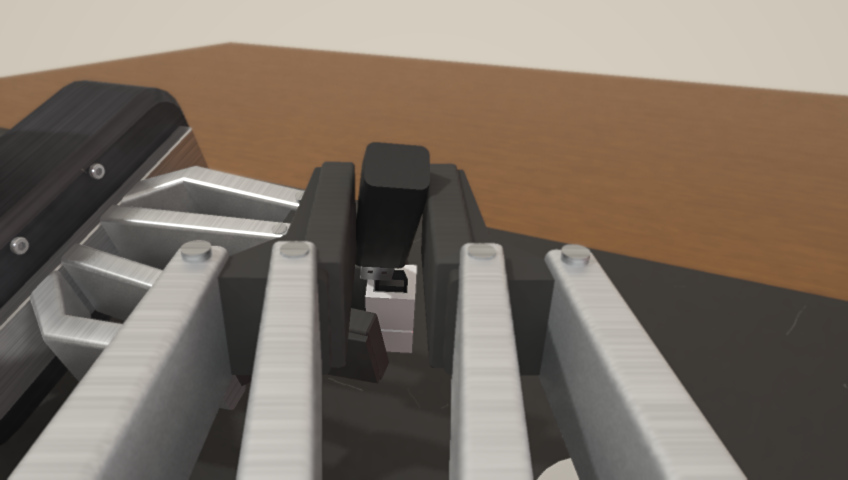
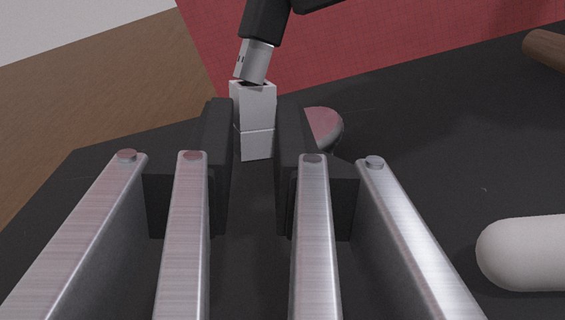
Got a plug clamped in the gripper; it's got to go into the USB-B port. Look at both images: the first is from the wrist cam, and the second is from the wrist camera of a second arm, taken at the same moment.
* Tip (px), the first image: [376, 267]
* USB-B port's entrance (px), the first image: [391, 280]
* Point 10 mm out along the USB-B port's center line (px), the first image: [392, 254]
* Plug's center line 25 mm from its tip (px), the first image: [384, 226]
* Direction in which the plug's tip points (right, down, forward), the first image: [-0.14, 0.41, 0.90]
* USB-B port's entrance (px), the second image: [252, 83]
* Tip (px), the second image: [246, 81]
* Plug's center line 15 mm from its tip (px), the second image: [260, 31]
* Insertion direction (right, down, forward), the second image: [0.00, 0.92, 0.38]
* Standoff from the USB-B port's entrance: 2 mm
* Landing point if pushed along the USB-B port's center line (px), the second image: [246, 86]
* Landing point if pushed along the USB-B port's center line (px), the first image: [376, 271]
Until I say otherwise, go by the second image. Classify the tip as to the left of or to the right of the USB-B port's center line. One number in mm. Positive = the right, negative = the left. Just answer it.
-2
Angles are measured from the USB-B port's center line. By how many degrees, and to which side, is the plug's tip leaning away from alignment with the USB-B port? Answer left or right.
18 degrees, left
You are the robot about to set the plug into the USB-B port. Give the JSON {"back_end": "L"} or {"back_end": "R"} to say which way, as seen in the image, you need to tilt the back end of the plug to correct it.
{"back_end": "L"}
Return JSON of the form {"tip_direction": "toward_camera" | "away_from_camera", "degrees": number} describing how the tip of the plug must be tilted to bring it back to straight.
{"tip_direction": "away_from_camera", "degrees": 12}
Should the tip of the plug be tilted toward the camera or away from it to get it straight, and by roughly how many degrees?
Away from the camera, 12°
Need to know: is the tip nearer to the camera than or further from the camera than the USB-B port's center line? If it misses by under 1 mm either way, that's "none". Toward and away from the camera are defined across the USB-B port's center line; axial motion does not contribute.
Nearer
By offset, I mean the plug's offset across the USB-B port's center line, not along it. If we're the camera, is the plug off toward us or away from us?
toward us
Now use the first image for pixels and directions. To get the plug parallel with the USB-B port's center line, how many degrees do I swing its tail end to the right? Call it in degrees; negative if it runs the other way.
-5
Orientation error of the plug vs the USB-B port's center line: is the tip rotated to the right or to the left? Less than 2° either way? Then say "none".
Left
